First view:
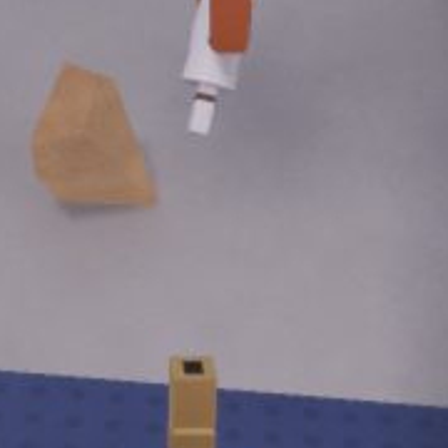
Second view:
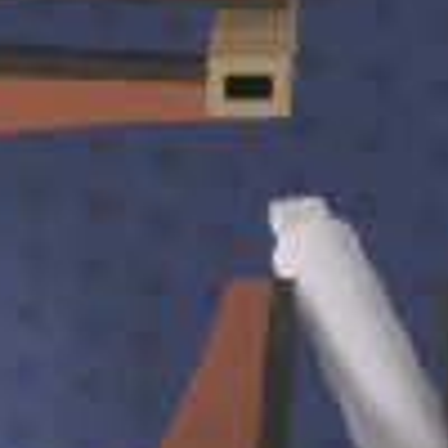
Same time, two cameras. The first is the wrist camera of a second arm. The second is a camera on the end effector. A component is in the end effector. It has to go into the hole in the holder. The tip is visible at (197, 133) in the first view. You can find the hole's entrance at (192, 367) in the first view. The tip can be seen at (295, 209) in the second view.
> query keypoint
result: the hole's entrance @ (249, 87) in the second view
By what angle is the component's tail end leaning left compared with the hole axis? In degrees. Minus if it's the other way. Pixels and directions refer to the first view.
-11
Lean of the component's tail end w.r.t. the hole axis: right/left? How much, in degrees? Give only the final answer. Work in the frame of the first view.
Right, 11 degrees
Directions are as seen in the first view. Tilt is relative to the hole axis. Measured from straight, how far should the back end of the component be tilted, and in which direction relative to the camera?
18°, toward the camera
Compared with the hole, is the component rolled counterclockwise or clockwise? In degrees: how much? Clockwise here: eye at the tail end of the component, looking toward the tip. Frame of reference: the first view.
0 degrees
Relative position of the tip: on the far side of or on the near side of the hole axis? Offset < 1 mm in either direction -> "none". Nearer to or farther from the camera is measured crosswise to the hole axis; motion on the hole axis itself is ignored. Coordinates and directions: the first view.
Far side
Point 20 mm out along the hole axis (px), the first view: (196, 223)
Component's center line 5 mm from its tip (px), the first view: (205, 94)
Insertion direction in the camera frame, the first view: [-0.03, 0.90, 0.43]
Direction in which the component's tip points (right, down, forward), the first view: [-0.22, 0.97, 0.12]
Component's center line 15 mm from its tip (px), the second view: (347, 318)
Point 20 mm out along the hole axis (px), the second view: (239, 162)
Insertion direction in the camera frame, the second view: [-0.04, -0.34, 0.94]
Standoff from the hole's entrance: 30.2 mm
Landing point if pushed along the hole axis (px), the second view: (302, 90)
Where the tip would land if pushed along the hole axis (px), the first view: (192, 352)
